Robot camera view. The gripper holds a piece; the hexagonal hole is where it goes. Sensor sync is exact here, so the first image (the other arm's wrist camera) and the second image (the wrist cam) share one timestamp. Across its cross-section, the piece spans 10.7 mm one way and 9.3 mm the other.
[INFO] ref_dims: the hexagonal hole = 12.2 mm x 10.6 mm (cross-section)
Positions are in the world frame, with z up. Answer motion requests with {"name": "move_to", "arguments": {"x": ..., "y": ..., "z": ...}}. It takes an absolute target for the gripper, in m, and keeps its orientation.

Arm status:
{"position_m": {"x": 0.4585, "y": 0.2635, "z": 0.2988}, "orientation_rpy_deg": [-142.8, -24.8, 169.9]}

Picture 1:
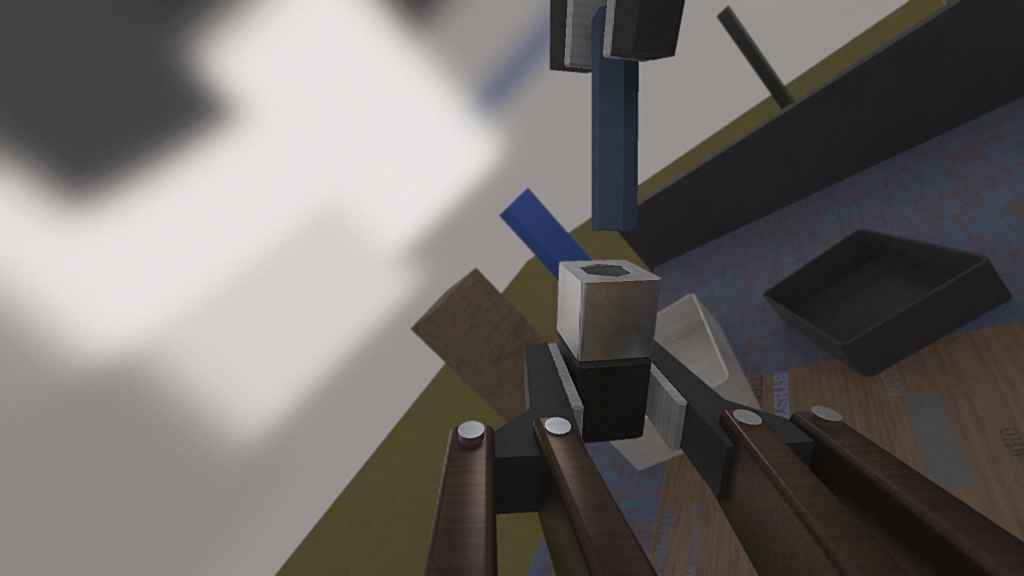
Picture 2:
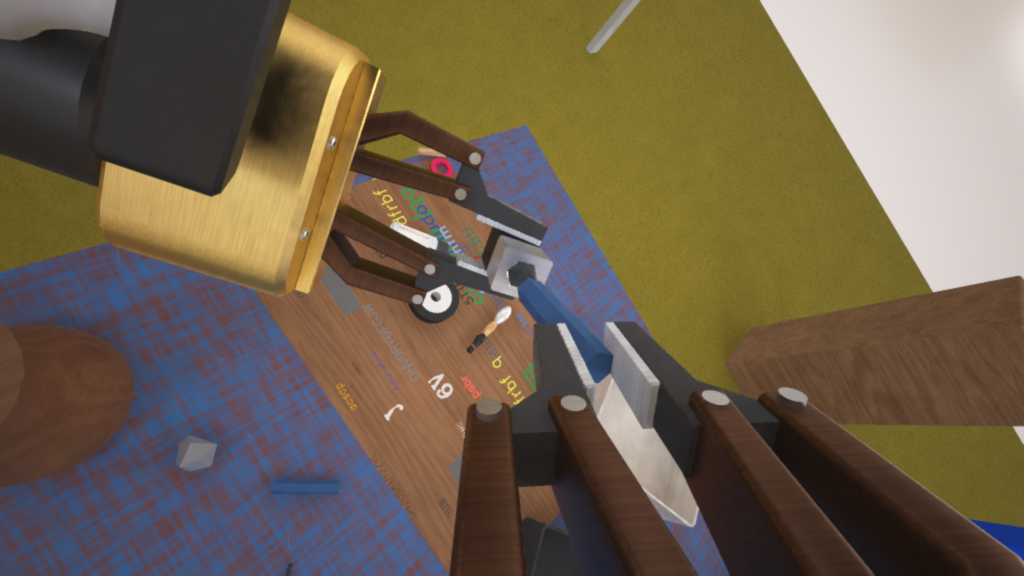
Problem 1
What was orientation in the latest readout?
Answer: [-142.8, -24.8, 169.9]
